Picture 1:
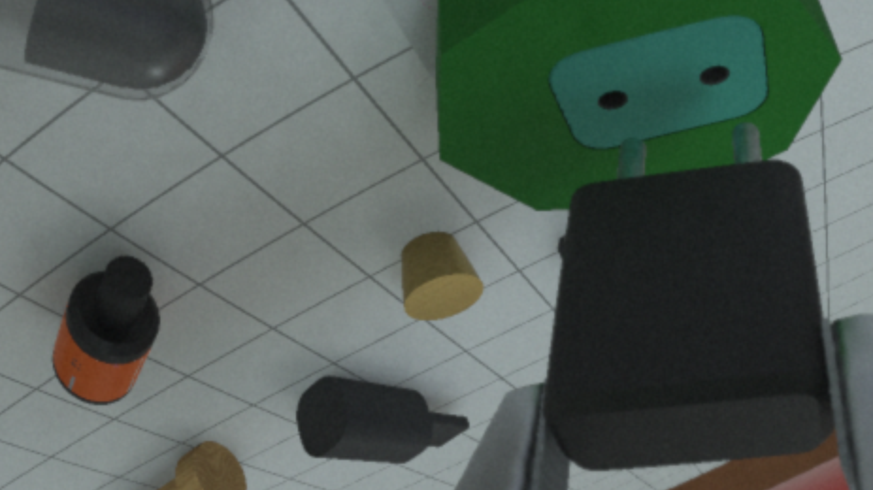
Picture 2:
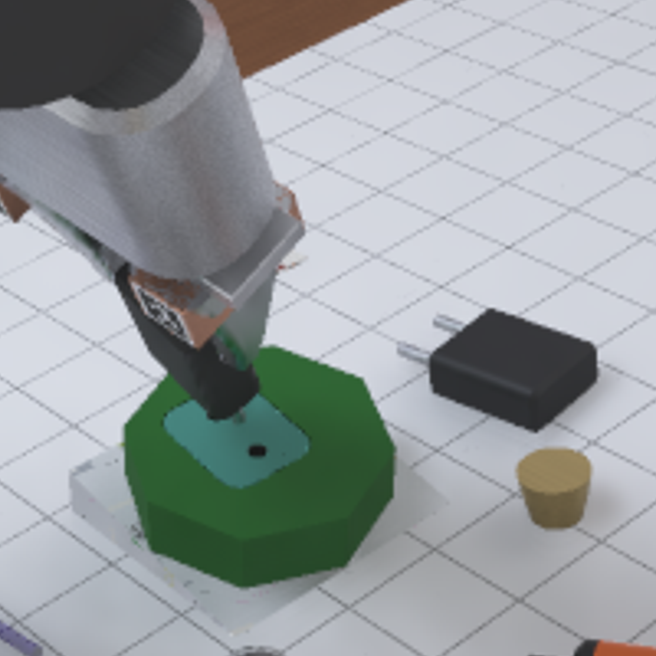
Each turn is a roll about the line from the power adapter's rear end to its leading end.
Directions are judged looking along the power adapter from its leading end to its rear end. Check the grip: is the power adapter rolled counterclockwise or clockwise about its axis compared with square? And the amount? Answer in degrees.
counterclockwise, 10 degrees
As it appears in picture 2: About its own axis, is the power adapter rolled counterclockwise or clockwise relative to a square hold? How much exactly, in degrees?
clockwise, 10 degrees
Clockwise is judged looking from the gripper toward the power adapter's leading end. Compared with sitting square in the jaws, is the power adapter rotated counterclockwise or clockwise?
clockwise
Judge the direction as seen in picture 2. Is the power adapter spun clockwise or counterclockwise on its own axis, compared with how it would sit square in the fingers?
clockwise
